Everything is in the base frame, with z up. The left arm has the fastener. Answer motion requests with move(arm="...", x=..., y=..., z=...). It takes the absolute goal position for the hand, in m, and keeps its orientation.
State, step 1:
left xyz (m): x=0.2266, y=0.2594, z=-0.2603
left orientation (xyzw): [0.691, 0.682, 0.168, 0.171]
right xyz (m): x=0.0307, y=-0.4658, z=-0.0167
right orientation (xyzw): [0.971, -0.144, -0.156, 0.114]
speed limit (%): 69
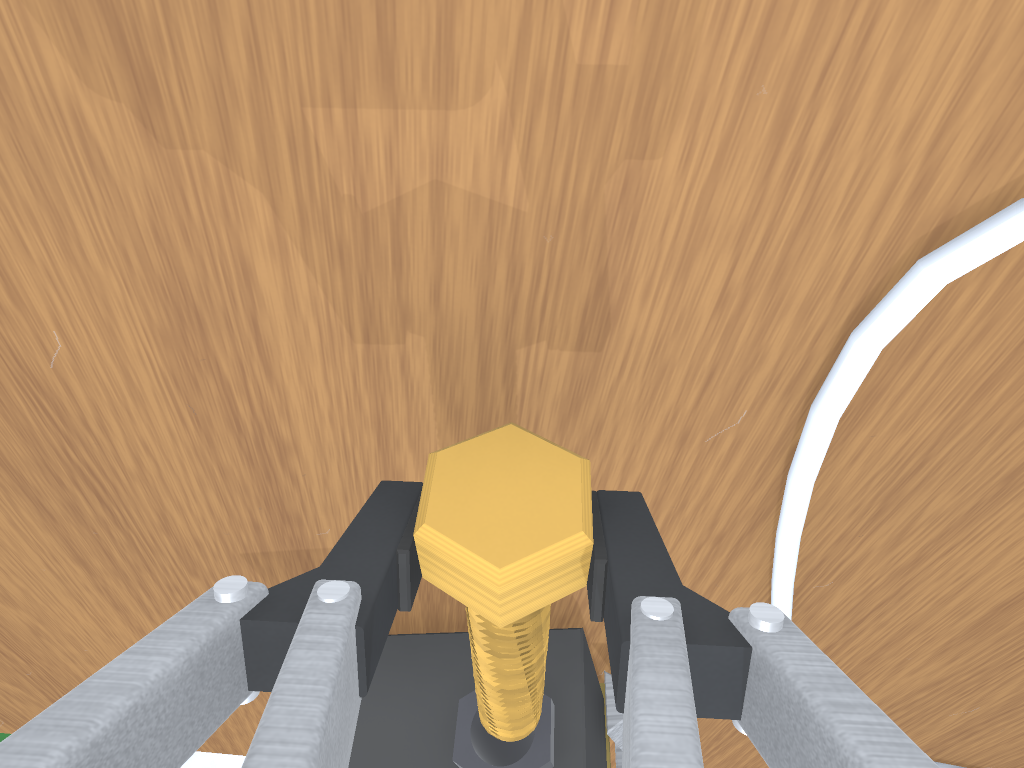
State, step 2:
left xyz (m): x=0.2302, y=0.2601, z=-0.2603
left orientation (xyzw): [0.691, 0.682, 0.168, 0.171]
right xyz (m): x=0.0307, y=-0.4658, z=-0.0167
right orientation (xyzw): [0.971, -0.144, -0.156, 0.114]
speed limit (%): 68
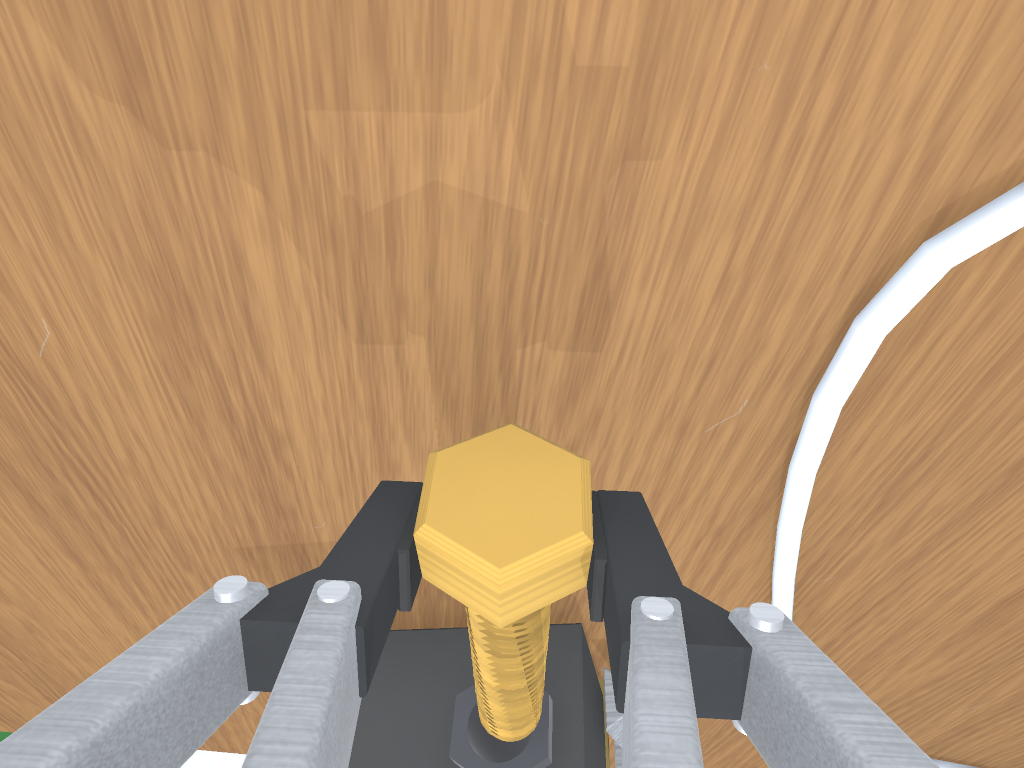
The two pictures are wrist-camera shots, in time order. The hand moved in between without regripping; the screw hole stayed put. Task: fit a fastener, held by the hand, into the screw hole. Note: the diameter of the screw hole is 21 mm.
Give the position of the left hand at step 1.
x=0.2266, y=0.2594, z=-0.2603
